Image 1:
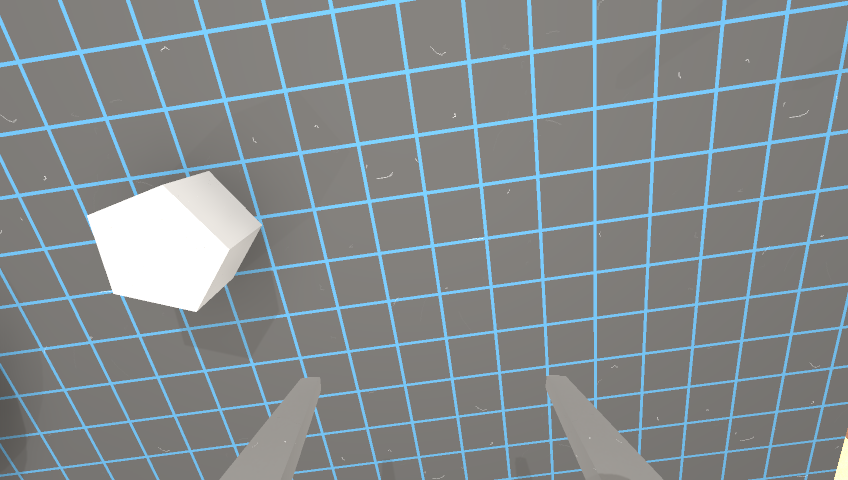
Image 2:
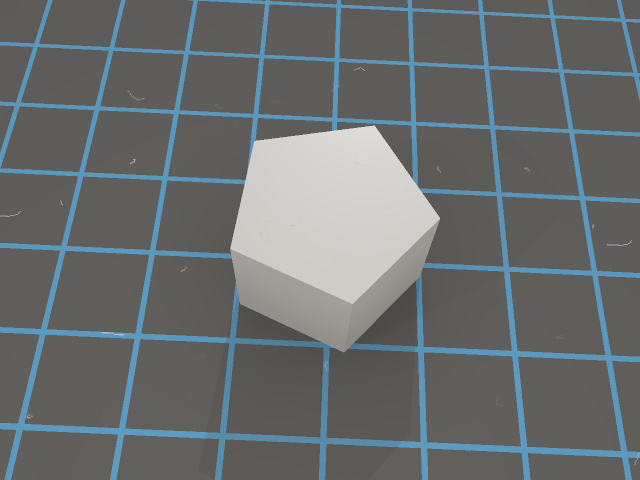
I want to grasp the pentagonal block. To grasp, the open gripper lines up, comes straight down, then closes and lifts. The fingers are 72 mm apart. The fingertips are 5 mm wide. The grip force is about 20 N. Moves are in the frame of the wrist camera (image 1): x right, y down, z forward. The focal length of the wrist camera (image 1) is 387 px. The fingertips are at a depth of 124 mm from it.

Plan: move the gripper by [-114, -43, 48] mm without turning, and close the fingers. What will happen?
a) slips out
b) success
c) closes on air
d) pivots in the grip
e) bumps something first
b

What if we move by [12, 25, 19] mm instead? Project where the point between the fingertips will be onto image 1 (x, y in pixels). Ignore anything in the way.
[463, 430]

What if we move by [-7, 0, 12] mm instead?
[413, 369]

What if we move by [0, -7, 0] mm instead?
[433, 359]

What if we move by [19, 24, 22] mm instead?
[484, 423]
